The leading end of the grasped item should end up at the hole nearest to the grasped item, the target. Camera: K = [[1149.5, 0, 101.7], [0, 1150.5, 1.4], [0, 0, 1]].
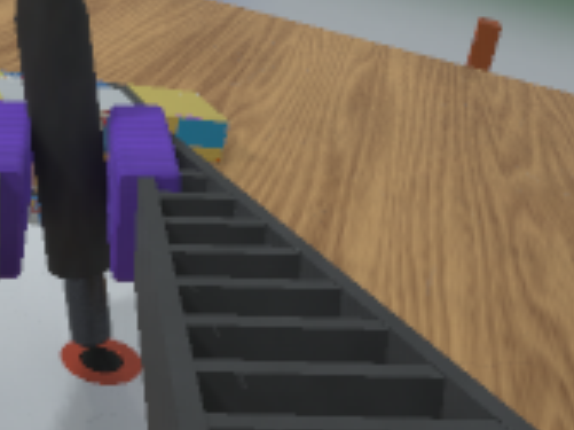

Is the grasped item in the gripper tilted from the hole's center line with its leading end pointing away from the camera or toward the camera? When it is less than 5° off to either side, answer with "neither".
neither
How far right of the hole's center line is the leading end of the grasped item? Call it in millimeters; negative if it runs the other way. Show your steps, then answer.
Leading end at (92, 340), hole at (101, 359)
Gap along the axis ≈ 2.8 mm
Pushed straight in, it lands at (88, 358)
Its miss has a component of 12.4 px left
Scale that way ≈ 7.63 px/mm
Offset = 12.4 / 7.63 = 1.6 mm
Answer: -1.6
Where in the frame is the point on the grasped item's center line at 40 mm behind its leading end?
(55, 45)
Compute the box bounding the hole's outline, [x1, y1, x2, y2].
[79, 347, 123, 373]
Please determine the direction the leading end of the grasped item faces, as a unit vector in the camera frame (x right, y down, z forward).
[0.11, 0.97, 0.23]
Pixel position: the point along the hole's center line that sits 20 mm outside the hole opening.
(124, 222)
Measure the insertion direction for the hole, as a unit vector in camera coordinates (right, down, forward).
[-0.14, 0.95, 0.27]
